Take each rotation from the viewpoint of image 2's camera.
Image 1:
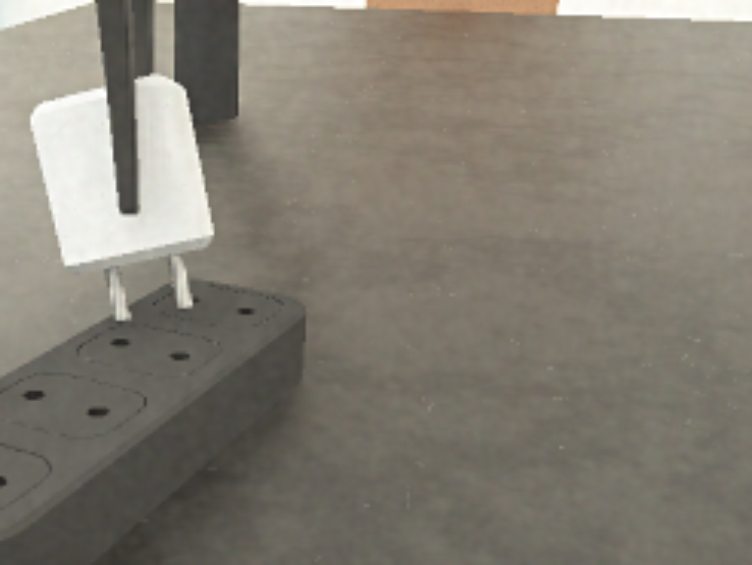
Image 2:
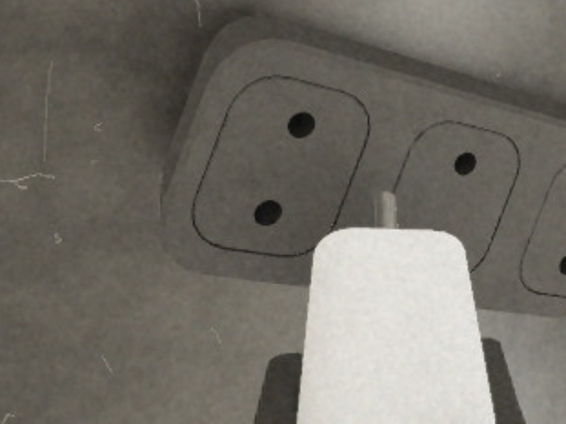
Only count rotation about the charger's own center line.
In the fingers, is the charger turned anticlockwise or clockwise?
Clockwise
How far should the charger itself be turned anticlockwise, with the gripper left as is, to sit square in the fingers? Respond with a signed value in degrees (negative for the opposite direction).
+7.2
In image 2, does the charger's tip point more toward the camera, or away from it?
Away
